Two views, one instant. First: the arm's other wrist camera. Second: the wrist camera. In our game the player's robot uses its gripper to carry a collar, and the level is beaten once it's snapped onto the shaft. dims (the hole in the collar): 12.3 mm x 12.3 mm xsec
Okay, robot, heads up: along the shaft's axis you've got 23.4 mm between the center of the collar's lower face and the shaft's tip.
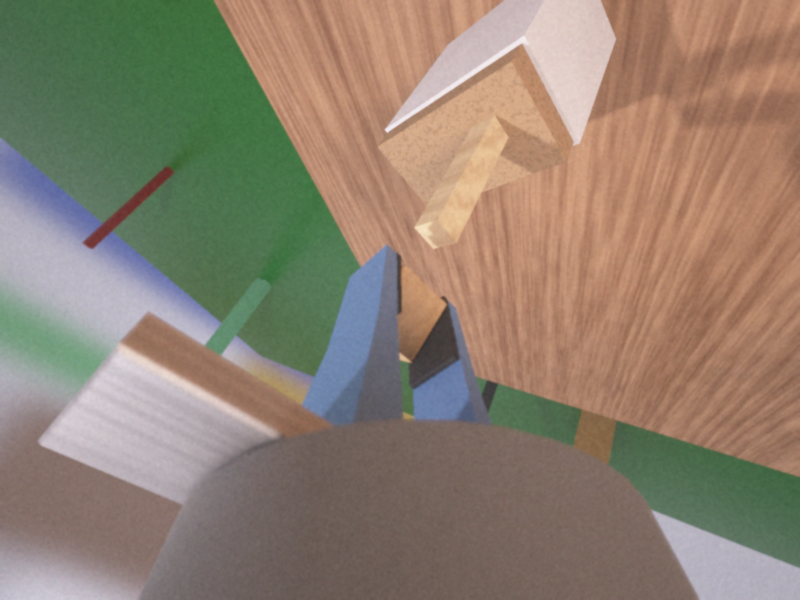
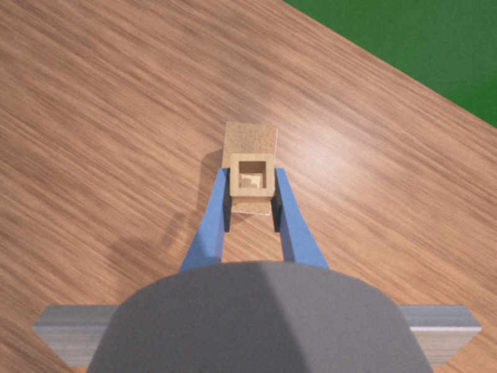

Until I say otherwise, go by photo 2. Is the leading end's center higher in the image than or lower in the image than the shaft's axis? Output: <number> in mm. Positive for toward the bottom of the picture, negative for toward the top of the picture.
+1
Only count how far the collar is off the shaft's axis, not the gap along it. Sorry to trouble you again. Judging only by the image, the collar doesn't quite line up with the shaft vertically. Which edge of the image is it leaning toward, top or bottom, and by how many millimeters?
Bottom, 1 mm
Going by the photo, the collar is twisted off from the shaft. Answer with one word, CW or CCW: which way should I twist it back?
CW
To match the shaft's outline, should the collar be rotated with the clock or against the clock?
with
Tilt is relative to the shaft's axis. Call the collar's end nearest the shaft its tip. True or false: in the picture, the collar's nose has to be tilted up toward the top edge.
True
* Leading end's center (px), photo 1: (410, 286)
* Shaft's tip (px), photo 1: (435, 235)
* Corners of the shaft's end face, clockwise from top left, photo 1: (414, 227), (437, 219), (456, 242), (433, 248)
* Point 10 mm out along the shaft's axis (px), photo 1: (423, 256)
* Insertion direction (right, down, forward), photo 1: [0.43, -0.79, 0.45]
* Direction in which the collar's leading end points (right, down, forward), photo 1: [0.53, -0.79, 0.32]
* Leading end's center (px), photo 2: (250, 184)
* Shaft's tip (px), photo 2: (250, 184)
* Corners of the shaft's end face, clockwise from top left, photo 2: (242, 174), (260, 176), (258, 194), (240, 192)
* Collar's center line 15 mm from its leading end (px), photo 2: (251, 178)
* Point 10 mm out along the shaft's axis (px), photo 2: (250, 183)
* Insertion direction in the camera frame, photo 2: [0.00, 0.05, 1.00]
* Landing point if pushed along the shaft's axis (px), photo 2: (250, 186)
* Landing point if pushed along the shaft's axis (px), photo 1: (437, 234)
